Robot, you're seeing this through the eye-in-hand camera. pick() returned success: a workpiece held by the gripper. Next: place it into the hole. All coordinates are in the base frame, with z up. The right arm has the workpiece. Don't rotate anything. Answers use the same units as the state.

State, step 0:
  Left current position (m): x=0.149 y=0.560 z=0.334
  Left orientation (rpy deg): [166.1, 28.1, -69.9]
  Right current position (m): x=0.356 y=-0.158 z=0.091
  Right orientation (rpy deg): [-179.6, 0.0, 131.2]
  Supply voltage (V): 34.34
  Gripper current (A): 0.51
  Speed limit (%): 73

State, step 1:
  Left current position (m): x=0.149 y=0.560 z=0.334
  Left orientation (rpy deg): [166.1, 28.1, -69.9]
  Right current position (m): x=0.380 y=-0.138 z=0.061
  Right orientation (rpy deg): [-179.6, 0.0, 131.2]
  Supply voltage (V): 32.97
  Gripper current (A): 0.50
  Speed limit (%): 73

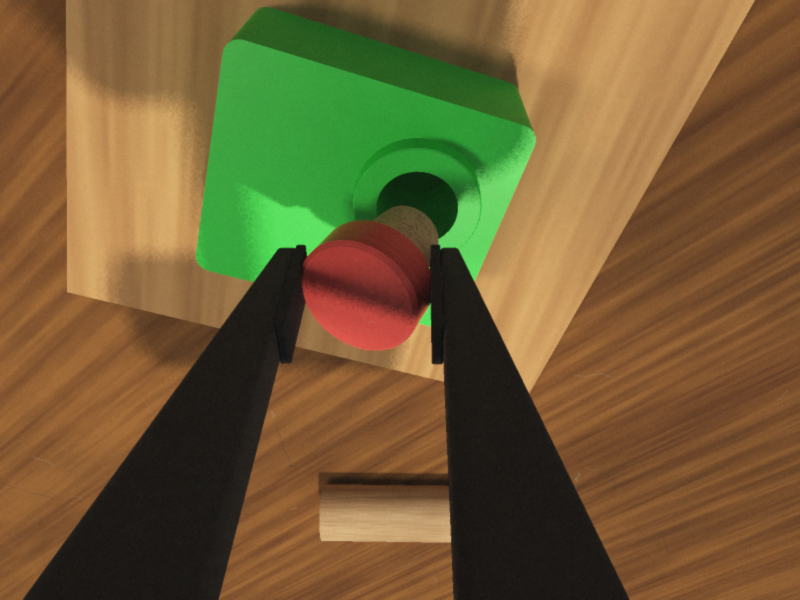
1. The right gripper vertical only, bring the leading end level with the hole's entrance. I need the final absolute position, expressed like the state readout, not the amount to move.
x=0.380 y=-0.138 z=0.057
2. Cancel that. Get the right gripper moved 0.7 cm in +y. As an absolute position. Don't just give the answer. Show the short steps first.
Now at x=0.380 y=-0.138 z=0.061
Move by x=0.000 y=0.007 z=0.000
x: 0.380 + 0.000 = 0.380
y: -0.138 + 0.007 = -0.131
z: 0.061 + 0.000 = 0.061
Answer: x=0.380 y=-0.131 z=0.061
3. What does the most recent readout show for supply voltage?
32.97 V
